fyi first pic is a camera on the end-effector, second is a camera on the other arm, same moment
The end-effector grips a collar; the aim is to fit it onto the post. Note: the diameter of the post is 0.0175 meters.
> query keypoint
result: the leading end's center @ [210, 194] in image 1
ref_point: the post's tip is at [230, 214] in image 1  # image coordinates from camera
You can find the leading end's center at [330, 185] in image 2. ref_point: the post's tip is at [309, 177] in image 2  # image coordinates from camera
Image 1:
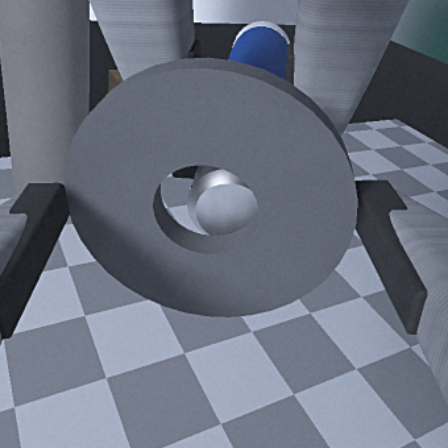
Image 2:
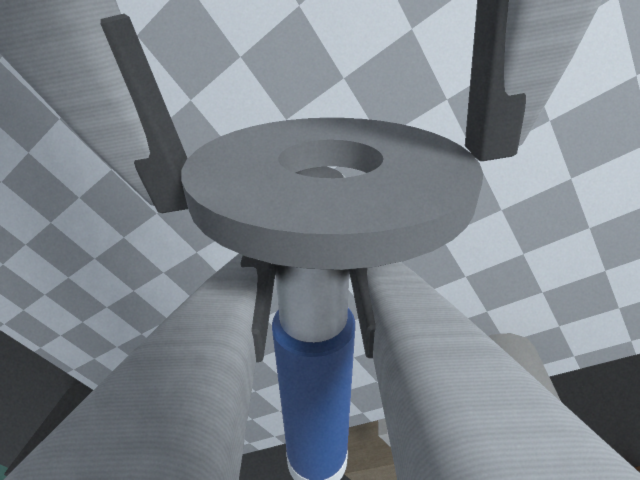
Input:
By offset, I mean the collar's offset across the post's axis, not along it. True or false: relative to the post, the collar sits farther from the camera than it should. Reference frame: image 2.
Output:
False
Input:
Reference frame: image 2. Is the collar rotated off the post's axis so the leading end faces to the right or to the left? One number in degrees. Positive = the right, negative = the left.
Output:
0
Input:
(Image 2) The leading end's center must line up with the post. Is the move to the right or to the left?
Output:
left
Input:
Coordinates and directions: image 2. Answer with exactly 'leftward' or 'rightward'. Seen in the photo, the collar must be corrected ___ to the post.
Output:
leftward
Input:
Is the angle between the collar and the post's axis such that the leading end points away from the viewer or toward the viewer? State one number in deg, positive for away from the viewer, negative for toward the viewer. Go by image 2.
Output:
0
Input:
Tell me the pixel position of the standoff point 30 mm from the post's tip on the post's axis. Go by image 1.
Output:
[206, 338]
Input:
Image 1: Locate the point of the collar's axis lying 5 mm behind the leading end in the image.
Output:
[205, 209]
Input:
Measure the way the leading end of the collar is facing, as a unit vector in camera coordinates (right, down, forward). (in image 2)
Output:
[0.01, 0.83, 0.56]
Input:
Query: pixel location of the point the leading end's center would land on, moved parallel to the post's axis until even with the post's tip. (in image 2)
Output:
[330, 186]
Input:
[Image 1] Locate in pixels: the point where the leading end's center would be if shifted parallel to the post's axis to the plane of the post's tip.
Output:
[210, 194]
